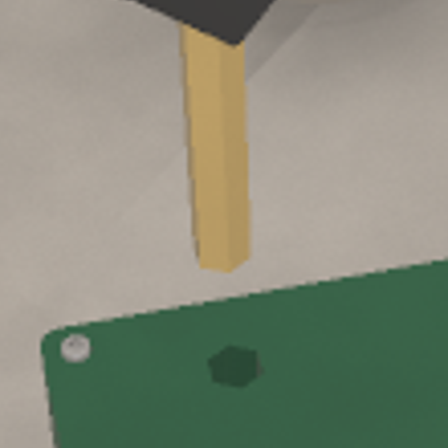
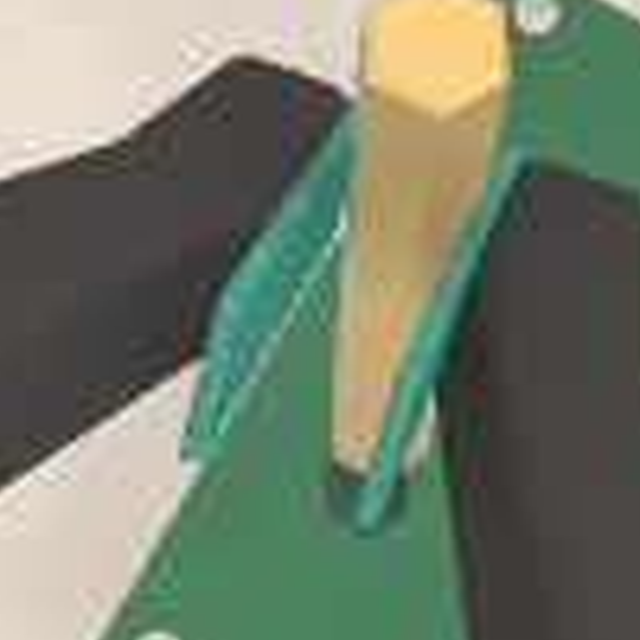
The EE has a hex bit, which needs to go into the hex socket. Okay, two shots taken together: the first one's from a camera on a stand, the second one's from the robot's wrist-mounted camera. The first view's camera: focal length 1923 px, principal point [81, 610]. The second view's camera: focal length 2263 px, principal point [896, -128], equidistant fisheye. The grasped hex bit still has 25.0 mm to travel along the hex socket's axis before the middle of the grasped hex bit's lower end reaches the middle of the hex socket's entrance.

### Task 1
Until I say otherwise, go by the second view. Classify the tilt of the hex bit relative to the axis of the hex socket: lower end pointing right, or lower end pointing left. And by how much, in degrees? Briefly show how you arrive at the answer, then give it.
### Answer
Lower end at [379, 433]
50 mm back along its center line: [409, 214]
If it were straight, that would be at [440, 217]
The difference has a component of 30.7 px left
At about 15.79 px/mm, that's 30.7 / 15.79 = 1.9 mm
Its upper end leans asin(1.9 / 50) = 2° that way, so its lower end points right
So: Right, 2 deg
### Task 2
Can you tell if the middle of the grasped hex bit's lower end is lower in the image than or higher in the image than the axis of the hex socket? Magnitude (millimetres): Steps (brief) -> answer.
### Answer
Lower end at [379, 433], hex socket at [367, 490]
Gap along the axis ≈ 25.0 mm
Pushed straight in, it lands at [359, 505]
Its miss has a component of 15.8 px down in the image
Scale that way ≈ 10.24 px/mm
Offset = 15.8 / 10.24 = 1.5 mm
So: Lower, 1.5 mm
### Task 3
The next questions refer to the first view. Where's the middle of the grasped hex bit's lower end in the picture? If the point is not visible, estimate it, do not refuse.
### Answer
[222, 255]
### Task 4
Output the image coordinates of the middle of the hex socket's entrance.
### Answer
[235, 366]
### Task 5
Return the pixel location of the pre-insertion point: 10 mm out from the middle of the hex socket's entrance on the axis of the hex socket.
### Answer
[234, 323]
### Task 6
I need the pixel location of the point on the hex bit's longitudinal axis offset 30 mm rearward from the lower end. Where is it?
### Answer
[213, 90]
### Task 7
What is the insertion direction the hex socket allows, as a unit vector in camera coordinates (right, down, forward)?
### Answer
[0.08, 0.56, 0.83]
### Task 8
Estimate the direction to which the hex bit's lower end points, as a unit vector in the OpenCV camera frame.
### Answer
[0.10, 0.58, 0.81]
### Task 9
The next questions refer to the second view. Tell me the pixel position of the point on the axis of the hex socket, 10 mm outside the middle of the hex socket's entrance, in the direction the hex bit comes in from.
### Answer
[375, 462]
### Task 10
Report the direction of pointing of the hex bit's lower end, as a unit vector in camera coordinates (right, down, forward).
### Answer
[-0.25, 0.50, 0.83]
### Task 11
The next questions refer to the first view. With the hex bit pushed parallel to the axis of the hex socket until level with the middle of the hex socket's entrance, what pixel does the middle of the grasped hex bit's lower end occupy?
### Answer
[224, 368]
